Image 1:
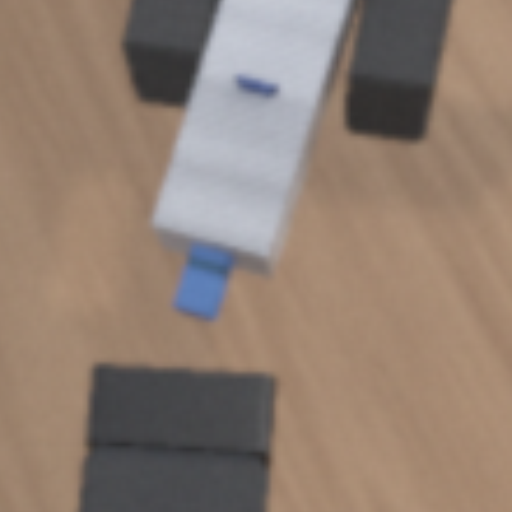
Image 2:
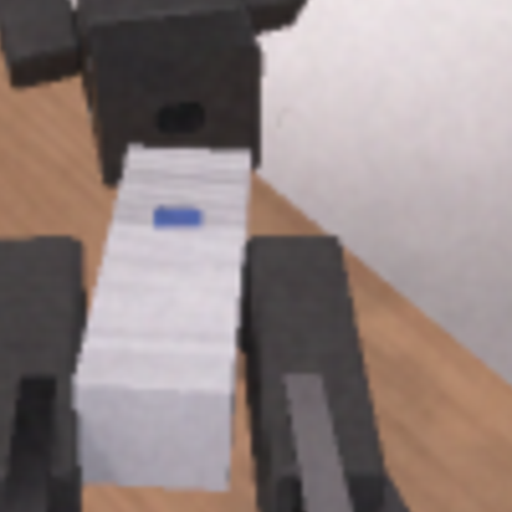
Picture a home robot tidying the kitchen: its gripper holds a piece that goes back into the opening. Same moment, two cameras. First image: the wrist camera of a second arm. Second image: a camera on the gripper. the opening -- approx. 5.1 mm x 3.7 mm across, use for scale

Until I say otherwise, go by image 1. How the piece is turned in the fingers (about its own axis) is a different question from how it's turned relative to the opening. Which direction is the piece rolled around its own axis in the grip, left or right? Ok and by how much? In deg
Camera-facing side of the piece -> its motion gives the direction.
Hard to tell from this view: probably between 11° left and 23° right. I'd look again from closer, or from another side.
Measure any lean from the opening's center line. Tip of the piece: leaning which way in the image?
Left
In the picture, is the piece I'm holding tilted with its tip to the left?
Yes
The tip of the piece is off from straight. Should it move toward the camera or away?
toward
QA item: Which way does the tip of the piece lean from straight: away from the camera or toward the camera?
The tip leans 10° away from the camera.
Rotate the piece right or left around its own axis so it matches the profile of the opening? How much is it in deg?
Hard to tell from this view: probably between 12° left and 22° right. A closer look or another angle would help.
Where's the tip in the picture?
(194, 314)
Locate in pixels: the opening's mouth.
(187, 393)
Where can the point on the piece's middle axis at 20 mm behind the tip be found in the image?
(256, 118)
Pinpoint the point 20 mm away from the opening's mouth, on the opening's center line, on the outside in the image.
(203, 200)
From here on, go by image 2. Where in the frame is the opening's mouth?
(180, 118)
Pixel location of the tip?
(193, 161)
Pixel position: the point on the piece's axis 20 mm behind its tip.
(178, 264)
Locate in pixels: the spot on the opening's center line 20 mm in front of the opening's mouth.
(215, 236)
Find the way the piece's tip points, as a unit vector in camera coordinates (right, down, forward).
[0.09, -0.53, 0.84]
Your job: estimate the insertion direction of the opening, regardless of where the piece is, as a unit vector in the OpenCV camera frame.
[-0.15, -0.65, 0.75]
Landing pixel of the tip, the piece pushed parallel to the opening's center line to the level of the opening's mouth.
(180, 117)
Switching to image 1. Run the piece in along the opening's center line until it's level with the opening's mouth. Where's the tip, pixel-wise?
(187, 393)
